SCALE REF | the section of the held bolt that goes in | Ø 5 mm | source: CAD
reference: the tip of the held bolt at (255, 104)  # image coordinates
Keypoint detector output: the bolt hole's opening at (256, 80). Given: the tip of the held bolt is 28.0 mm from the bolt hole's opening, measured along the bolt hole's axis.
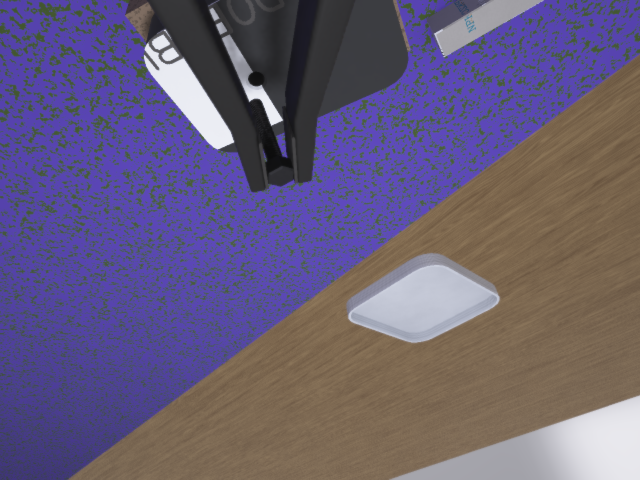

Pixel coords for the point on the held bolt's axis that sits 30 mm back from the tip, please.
(279, 169)
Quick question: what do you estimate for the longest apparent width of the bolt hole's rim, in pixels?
17 px
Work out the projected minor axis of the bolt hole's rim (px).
15 px
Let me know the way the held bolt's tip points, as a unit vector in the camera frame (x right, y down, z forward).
[-0.31, -0.80, 0.51]
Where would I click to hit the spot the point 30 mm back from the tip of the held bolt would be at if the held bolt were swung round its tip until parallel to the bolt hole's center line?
(259, 165)
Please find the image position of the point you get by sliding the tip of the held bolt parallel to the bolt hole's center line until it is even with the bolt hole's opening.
(252, 59)
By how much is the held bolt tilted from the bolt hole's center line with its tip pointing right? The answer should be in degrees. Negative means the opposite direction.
-11
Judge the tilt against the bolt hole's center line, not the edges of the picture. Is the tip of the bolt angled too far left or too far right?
Too far left
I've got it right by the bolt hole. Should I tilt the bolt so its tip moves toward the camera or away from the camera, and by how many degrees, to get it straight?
Tip away from the camera, 5°
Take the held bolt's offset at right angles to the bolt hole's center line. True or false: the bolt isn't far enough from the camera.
True
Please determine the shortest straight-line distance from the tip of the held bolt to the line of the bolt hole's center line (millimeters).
8.8 mm
